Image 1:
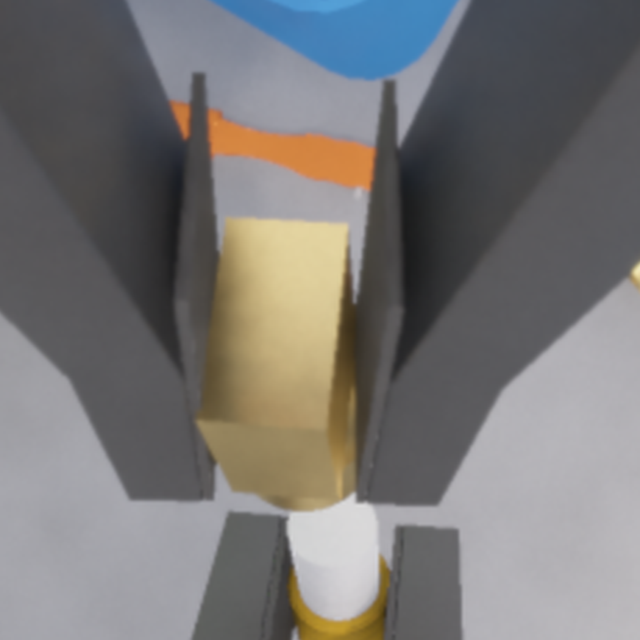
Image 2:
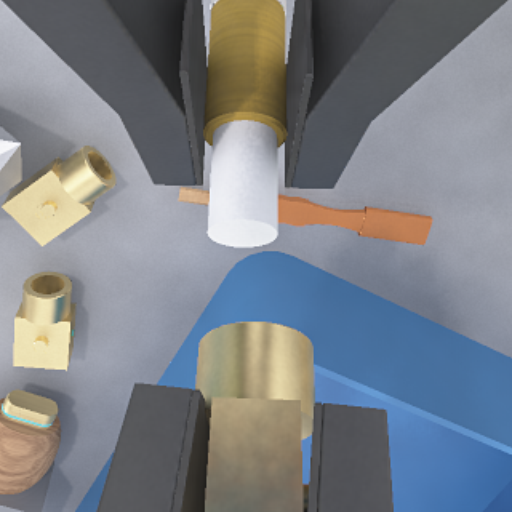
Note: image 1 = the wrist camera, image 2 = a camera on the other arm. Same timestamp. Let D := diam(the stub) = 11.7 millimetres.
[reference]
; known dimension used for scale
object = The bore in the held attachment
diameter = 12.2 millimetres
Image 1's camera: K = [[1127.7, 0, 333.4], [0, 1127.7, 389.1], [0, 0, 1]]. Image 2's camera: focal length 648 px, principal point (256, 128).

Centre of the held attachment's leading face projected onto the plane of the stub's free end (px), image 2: (257, 240)
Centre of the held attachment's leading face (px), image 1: (305, 441)
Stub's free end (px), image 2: (242, 234)
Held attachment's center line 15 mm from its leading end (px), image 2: (253, 450)
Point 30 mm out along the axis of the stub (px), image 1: (316, 405)
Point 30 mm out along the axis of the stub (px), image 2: (237, 431)
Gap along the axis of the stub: 17.7 mm
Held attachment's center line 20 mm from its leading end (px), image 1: (289, 378)
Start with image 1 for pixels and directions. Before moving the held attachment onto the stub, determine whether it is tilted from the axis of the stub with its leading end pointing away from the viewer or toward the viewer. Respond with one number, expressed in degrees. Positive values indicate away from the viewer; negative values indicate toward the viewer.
11
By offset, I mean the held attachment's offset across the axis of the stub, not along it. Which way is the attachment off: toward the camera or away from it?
Away from the camera, 3.0 mm.
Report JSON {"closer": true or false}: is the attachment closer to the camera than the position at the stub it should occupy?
{"closer": false}
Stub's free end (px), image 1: (332, 525)
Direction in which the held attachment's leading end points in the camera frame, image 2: [0.02, -0.73, 0.69]
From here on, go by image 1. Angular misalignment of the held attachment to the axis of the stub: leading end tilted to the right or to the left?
Right
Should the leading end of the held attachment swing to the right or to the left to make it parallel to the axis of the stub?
Left
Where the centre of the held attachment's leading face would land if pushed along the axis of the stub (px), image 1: (315, 507)
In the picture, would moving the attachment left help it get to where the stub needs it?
No
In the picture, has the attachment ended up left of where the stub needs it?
Yes
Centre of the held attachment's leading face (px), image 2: (256, 347)
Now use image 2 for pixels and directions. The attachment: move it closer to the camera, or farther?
Closer
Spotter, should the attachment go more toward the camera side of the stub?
Yes
